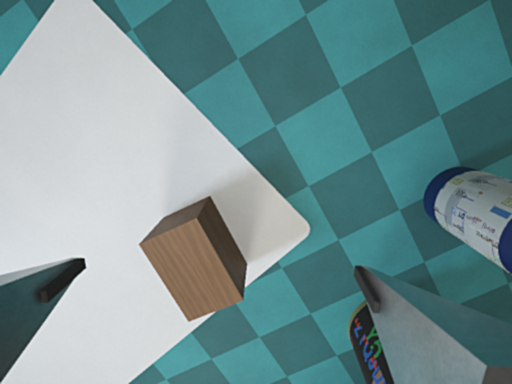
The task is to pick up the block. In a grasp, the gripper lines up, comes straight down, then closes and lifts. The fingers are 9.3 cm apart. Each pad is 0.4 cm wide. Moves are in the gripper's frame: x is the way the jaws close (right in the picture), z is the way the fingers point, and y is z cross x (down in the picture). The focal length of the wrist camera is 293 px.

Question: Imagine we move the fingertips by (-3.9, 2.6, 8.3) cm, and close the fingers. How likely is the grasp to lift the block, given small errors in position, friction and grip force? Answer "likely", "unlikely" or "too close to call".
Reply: likely

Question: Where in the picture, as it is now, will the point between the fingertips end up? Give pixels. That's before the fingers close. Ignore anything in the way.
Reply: (179, 232)

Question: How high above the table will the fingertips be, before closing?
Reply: 3.0 cm

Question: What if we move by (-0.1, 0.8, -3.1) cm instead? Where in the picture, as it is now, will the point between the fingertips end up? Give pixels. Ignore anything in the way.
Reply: (197, 359)

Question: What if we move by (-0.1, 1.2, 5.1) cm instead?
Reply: (231, 236)
